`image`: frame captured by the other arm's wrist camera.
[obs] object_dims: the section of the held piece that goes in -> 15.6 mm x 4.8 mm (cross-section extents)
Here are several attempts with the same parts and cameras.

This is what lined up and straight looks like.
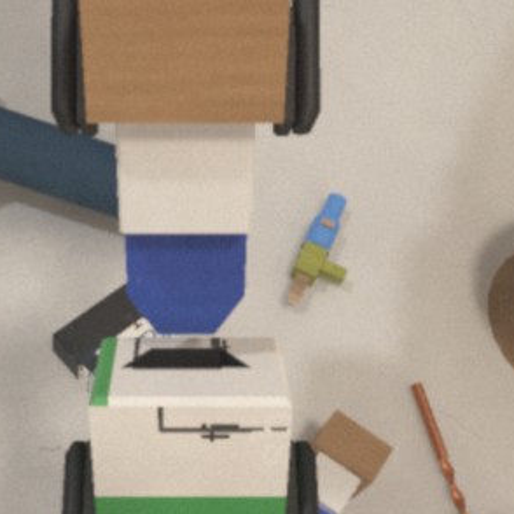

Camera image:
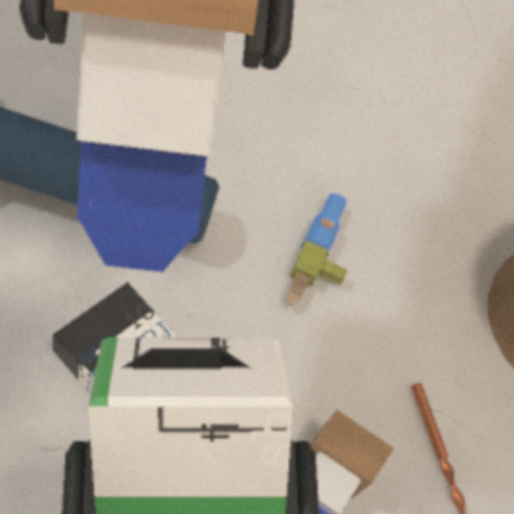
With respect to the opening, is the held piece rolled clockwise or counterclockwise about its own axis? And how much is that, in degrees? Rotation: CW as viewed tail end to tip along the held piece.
0 deg
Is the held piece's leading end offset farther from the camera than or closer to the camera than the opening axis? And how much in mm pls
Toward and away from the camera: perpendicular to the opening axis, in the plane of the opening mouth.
1.2 mm farther
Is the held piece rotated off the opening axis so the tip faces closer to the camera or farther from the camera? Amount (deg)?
5 deg closer
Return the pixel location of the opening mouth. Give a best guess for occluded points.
[186, 357]

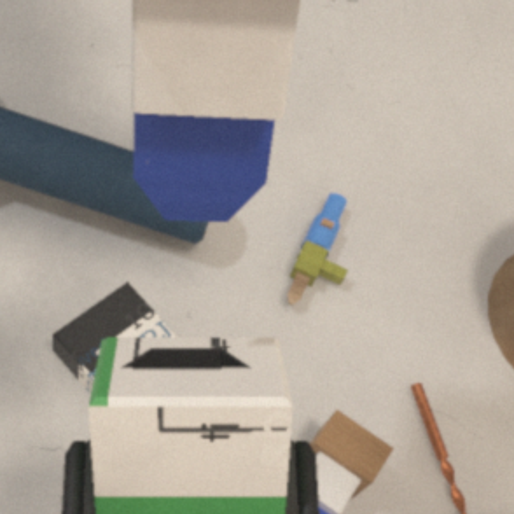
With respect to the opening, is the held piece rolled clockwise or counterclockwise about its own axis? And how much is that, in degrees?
1 deg counterclockwise
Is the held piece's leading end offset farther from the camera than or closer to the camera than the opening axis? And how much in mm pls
3.9 mm closer
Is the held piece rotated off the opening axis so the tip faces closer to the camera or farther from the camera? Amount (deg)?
14 deg farther
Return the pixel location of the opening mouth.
[186, 357]

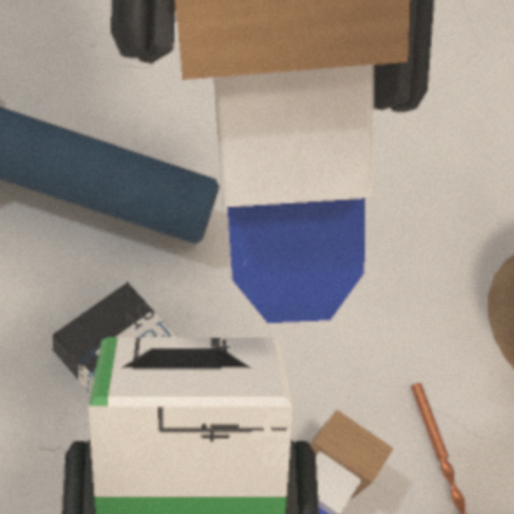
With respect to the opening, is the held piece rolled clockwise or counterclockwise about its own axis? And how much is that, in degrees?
5 deg clockwise
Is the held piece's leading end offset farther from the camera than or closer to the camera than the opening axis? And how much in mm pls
9.5 mm closer
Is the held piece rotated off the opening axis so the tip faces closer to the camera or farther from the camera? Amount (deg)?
2 deg closer
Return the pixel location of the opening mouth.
[186, 357]

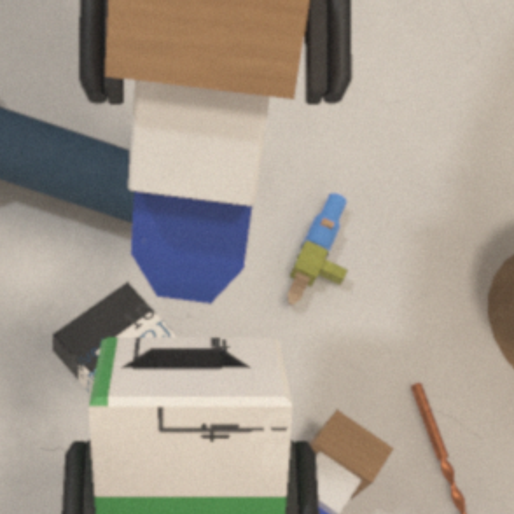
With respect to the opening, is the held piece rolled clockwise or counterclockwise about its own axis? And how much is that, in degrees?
6 deg clockwise
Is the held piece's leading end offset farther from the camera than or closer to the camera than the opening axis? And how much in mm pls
5.2 mm farther
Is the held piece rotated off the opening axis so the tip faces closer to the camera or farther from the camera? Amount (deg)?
0 deg
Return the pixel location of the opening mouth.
[186, 357]

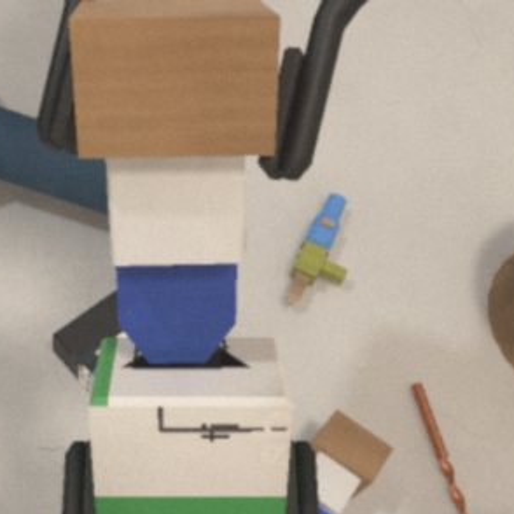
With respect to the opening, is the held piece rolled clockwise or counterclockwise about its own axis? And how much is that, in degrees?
3 deg counterclockwise
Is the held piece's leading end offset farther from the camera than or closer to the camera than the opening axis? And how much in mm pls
1.9 mm closer
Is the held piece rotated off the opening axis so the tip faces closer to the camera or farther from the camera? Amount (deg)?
1 deg closer
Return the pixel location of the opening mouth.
[186, 357]

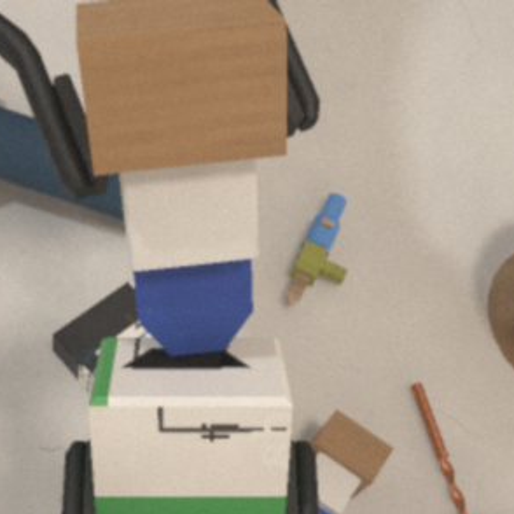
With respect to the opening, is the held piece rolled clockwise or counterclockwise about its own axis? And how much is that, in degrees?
6 deg counterclockwise
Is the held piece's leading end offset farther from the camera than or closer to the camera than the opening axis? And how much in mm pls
1.4 mm farther
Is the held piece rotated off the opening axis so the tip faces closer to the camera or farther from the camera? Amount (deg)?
5 deg farther
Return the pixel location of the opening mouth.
[186, 357]
